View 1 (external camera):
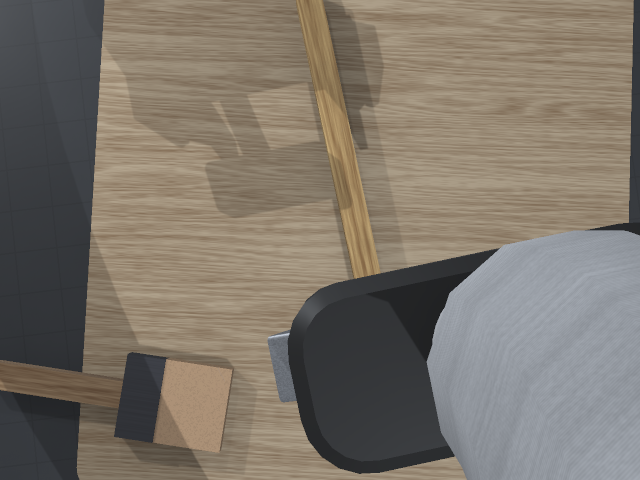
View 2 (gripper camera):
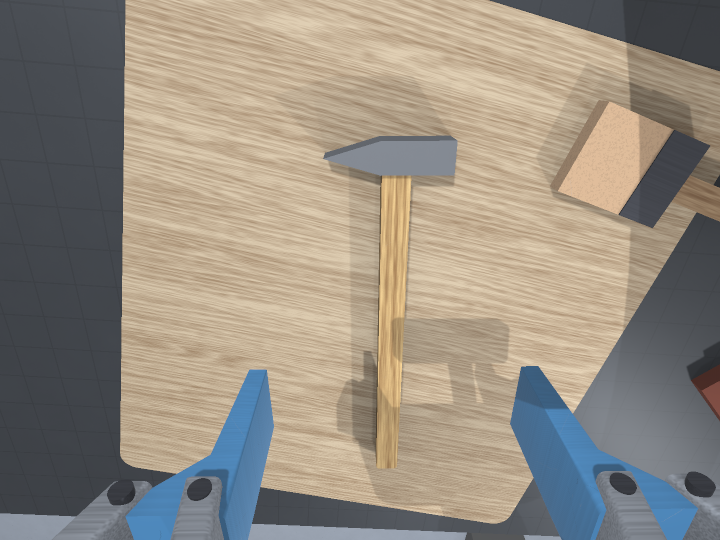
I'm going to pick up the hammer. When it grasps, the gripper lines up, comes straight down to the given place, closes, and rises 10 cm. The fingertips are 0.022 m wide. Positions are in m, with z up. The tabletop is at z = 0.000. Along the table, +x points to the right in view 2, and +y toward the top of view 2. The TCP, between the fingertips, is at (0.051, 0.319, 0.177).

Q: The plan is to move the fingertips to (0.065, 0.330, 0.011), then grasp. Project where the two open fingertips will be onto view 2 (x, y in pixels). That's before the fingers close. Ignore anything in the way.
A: (339, 201) and (451, 200)

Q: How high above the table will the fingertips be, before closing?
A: 0.011 m

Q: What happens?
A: It's held firmly, and lifts cleanly.

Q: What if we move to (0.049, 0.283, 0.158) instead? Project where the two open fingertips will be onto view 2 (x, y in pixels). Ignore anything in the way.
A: (283, 438) and (477, 436)

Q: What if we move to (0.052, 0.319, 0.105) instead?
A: (302, 284) and (462, 282)
